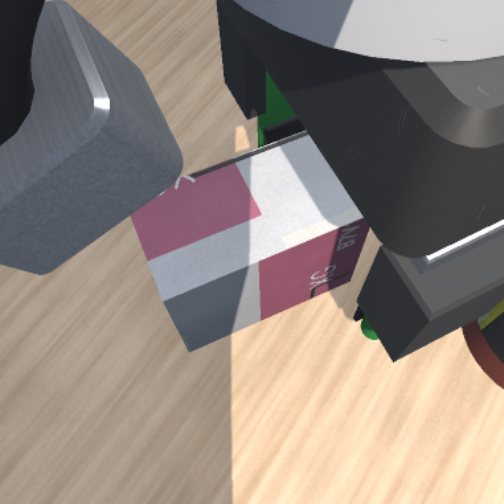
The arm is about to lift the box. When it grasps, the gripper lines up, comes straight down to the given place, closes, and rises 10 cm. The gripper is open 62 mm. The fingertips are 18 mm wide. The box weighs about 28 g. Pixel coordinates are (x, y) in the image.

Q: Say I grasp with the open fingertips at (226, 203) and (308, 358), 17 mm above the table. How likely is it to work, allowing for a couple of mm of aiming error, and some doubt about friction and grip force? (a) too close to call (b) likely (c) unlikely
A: b
